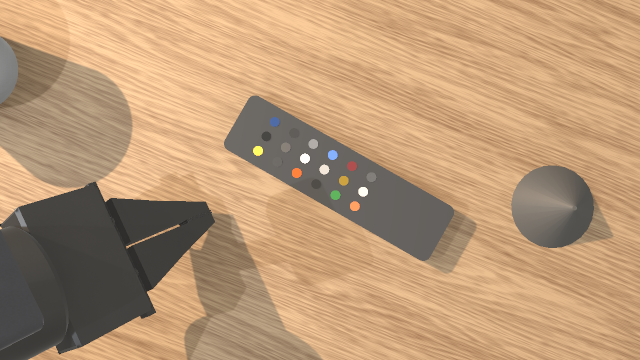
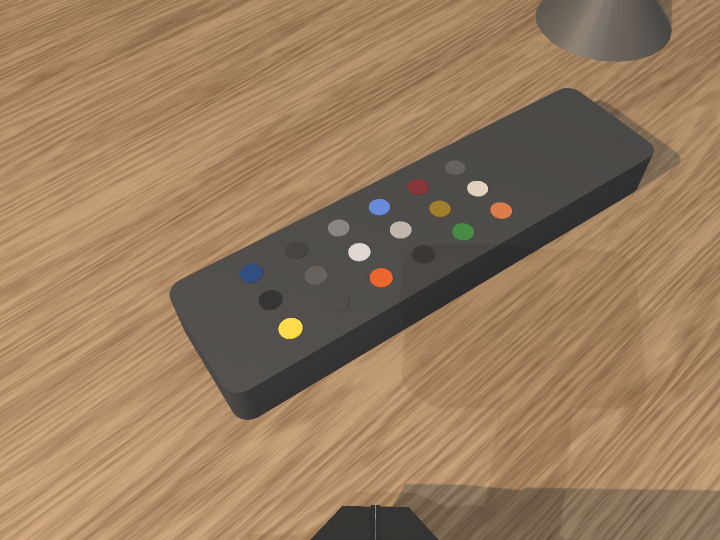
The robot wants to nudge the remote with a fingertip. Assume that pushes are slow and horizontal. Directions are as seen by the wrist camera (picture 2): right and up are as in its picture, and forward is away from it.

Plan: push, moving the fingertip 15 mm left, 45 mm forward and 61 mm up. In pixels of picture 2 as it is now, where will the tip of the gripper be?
(324, 280)

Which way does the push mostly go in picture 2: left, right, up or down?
up

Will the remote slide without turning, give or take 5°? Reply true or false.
false

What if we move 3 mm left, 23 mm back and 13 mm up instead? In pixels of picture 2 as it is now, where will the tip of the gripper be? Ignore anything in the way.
(364, 507)

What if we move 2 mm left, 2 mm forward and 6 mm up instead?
(368, 500)
